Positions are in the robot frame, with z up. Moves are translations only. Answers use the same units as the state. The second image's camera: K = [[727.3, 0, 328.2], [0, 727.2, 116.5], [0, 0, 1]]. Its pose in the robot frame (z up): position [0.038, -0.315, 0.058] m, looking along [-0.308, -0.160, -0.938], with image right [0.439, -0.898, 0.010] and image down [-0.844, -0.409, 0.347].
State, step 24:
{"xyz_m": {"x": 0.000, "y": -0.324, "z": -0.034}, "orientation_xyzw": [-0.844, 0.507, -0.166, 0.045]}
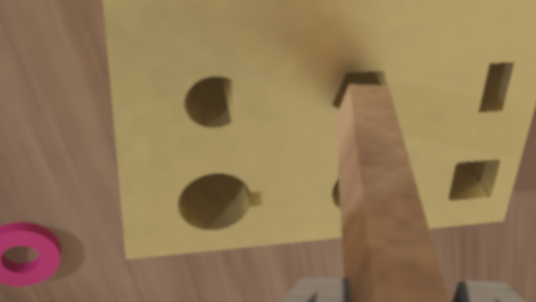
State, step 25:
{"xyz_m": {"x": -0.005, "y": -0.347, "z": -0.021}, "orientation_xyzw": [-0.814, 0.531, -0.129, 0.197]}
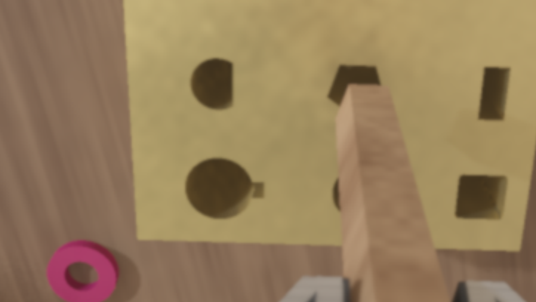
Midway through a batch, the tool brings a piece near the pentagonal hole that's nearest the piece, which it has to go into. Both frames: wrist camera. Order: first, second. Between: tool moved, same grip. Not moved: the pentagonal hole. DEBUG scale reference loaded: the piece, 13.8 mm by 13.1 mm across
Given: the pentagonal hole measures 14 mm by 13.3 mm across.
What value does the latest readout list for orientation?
[-0.814, 0.531, -0.129, 0.197]
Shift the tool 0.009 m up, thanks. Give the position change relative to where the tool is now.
{"x": 0.000, "y": 0.000, "z": 0.009}
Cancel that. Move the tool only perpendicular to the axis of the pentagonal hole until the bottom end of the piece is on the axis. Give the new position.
{"x": -0.006, "y": -0.346, "z": -0.021}
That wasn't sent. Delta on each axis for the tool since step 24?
{"x": -0.005, "y": -0.023, "z": 0.013}
